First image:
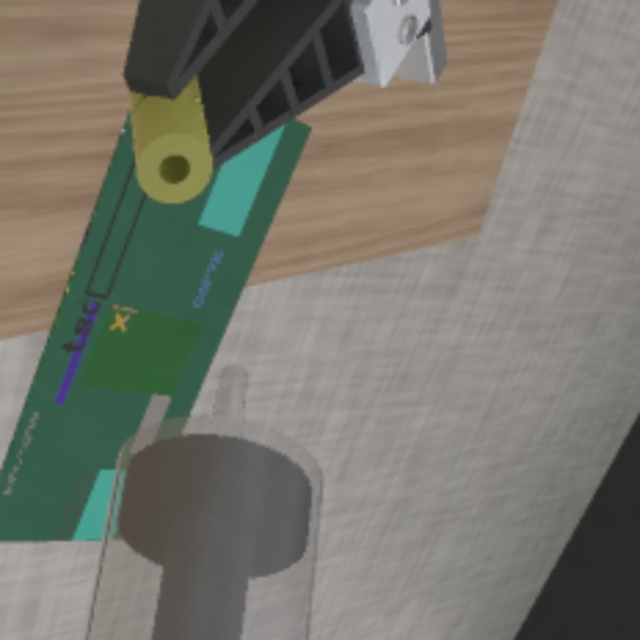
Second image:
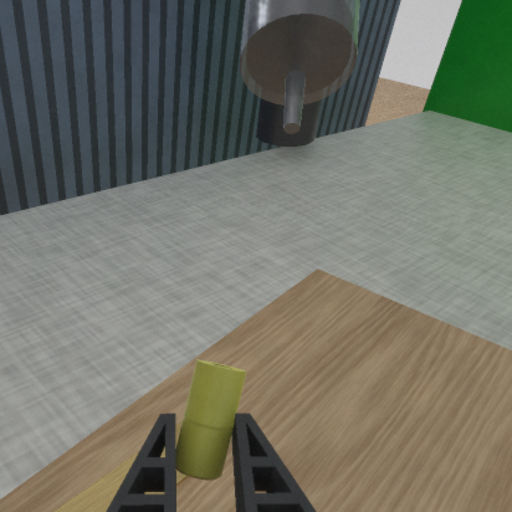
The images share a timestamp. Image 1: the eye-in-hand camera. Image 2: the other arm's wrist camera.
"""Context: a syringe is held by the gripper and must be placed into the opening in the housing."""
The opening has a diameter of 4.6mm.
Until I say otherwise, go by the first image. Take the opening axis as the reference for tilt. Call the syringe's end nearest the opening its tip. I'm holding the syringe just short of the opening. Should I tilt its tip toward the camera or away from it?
Away from the camera.
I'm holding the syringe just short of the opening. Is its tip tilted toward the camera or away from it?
Toward the camera.
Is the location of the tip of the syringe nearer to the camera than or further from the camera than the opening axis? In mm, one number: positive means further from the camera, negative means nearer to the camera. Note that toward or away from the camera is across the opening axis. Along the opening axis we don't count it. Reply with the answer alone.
-3.1
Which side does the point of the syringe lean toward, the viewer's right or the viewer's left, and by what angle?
The viewer's right, 14°
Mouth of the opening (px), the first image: [174, 169]
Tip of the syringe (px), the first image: [234, 373]
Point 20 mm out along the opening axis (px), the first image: [186, 252]
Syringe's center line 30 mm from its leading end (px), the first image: [201, 602]
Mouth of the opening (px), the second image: [221, 365]
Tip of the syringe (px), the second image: [291, 128]
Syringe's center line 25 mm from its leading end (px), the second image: [300, 19]
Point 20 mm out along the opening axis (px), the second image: [243, 273]
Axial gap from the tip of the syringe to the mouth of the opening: 48.8 mm
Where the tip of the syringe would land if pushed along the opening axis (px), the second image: [234, 369]
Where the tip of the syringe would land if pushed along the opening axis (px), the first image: [196, 144]
